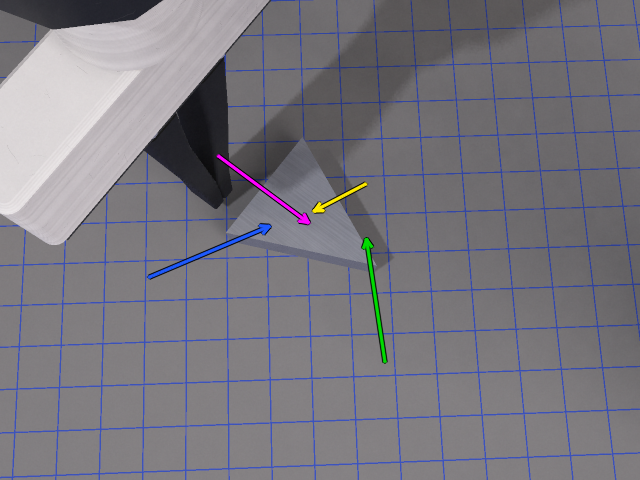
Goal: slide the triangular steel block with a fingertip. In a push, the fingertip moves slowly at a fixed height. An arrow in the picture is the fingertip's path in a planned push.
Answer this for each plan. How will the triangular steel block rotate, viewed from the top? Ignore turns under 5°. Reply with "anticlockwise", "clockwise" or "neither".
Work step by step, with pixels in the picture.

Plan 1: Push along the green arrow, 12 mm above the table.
Center of mass: (301, 215)
Path: (384, 361) to (366, 239)
Looking along the push, its line passes 29 mm right of the center of mass.
Pushing on the right turns it counterclockwise.
Answer: anticlockwise
